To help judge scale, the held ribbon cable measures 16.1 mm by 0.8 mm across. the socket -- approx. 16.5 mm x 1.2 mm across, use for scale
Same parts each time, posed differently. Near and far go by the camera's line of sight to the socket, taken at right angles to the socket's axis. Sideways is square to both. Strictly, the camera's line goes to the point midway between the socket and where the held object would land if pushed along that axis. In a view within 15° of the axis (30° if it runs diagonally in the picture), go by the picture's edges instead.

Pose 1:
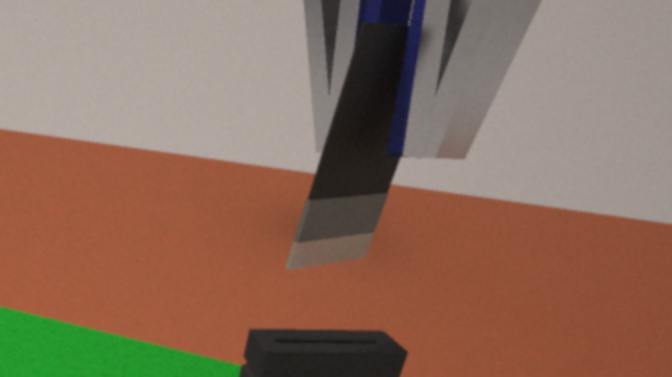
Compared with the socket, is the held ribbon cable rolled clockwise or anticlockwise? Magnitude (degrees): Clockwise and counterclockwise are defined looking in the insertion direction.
Anticlockwise, 24°
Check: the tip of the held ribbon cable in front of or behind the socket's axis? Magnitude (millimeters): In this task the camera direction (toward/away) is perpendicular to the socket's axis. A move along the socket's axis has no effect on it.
In front, 4 mm
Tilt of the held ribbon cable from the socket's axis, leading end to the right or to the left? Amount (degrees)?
Left, 3°

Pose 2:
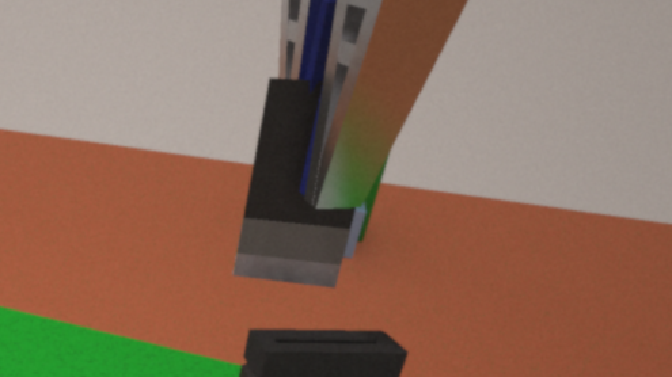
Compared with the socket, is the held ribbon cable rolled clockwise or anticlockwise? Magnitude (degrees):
Clockwise, 17°
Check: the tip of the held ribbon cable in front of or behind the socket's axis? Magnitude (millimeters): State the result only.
Behind, 6 mm
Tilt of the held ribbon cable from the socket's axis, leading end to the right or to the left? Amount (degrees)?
Right, 1°

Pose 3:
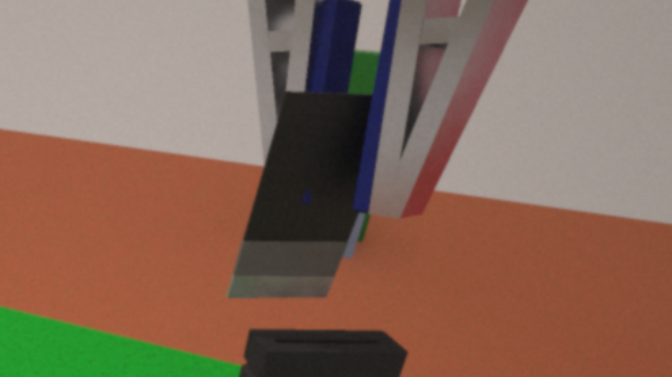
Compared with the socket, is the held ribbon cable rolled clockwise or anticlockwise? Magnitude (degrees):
Anticlockwise, 3°
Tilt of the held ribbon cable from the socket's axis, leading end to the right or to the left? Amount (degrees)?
Left, 5°
